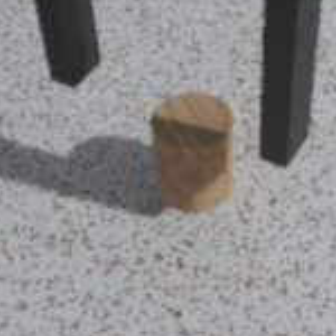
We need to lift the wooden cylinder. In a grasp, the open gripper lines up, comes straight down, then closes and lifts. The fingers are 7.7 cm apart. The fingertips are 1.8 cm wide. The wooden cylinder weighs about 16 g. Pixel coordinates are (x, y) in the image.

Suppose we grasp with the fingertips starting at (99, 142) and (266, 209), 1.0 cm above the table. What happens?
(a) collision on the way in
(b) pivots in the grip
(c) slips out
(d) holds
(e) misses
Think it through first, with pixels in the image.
Way in: clear.
The fingers overlap it by 2.6 cm from their tips.
Width at the pads: 3.0 cm
Once gripped, the pads press on it head-on.
Weight: about 16 g
Center of mass: (193, 153), 0.7 cm horizontally from the middle of where it's gripped
The pads can hold that.
Answer: d
